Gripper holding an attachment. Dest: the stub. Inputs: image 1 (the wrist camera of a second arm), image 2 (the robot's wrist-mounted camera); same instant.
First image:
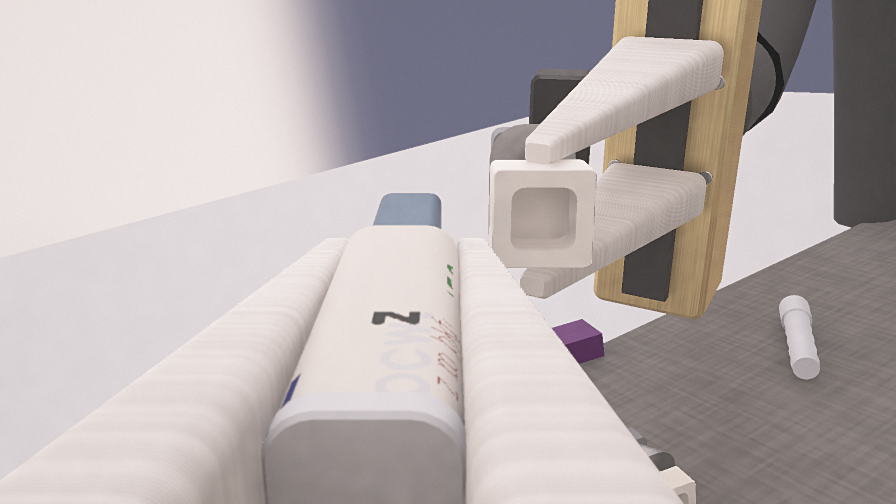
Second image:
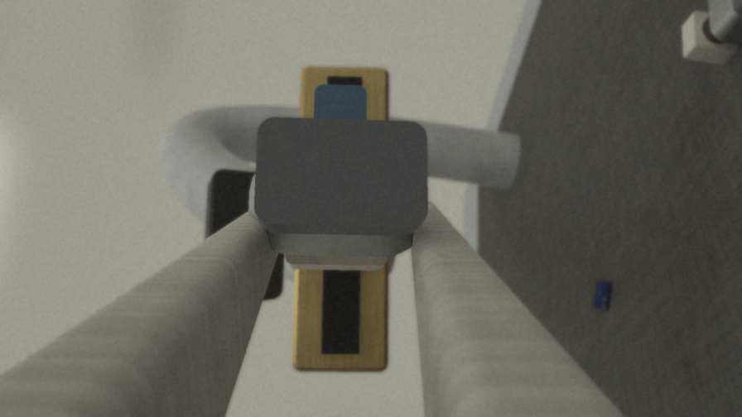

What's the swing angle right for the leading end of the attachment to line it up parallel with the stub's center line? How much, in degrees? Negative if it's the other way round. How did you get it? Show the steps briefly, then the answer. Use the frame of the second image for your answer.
Leading end at (336, 223)
50 mm back along its center line: (342, 174)
If it were straight, that would be at (331, 174)
The difference has a component of 11.1 px right
At about 5.98 px/mm, that's 11.1 / 5.98 = 1.9 mm
Its back end leans asin(1.9 / 50) = 2° that way, so its leading end points left
So: +2

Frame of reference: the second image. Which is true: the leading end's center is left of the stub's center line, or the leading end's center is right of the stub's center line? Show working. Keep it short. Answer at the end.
Leading end at (336, 223), stub at (340, 109)
Gap along the axis ≈ 0.6 mm
Pushed straight on, it lands at (336, 223)
Its miss has a component of 2.9 px left
Scale that way ≈ 3.98 px/mm
Offset = 2.9 / 3.98 = 0.7 mm
So: left

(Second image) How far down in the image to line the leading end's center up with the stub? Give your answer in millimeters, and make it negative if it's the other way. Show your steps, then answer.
Leading end at (336, 223), stub at (340, 109)
Gap along the axis ≈ 0.6 mm
Pushed straight on, it lands at (336, 223)
Its miss has a component of 114.2 px down in the image
Scale that way ≈ 3.86 px/mm
Offset = 114.2 / 3.86 = 29.6 mm
So: -29.6

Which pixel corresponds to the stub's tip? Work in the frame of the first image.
(411, 222)

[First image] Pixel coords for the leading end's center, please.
(543, 219)

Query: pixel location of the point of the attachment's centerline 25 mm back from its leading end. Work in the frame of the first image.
(531, 196)

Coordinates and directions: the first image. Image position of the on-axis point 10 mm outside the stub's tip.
(413, 210)

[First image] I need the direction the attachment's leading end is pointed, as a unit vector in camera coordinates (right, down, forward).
[0.00, 0.28, -0.96]

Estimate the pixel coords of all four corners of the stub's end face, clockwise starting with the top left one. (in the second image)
(314, 84), (367, 85), (366, 135), (313, 134)

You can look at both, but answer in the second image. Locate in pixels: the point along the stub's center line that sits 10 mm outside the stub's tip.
(339, 95)

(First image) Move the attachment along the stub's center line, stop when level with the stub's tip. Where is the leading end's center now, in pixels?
(544, 220)
